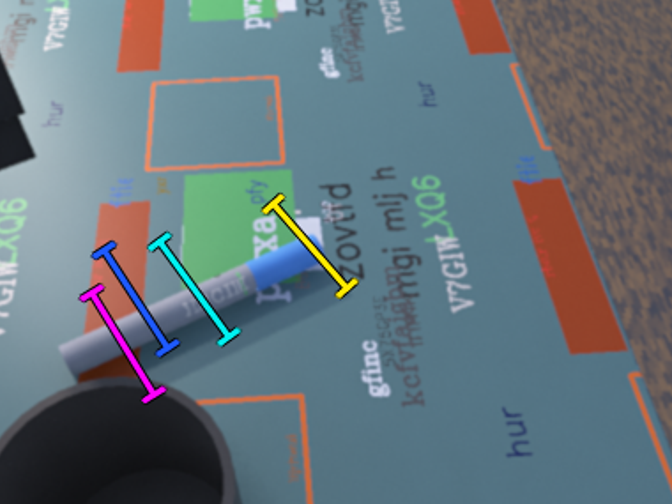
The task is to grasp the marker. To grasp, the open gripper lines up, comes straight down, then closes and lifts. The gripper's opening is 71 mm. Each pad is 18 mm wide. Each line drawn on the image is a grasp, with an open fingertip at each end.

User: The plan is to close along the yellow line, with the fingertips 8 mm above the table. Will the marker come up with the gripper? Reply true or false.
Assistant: true
